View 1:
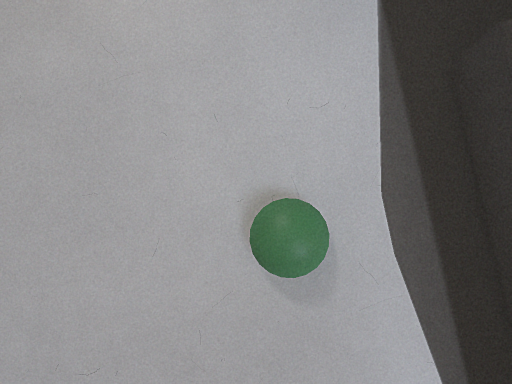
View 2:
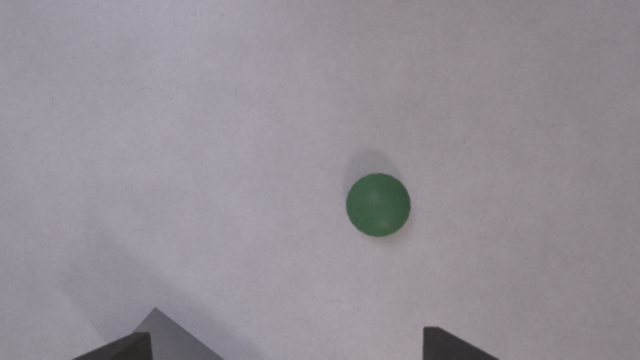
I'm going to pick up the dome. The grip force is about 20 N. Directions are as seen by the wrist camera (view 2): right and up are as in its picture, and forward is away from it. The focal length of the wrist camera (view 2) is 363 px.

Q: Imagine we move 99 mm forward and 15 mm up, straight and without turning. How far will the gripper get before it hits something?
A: All the way

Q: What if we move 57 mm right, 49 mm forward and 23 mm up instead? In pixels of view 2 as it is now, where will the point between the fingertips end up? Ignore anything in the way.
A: (444, 229)

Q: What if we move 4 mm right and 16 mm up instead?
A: (301, 283)

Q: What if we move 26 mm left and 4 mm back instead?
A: (177, 354)
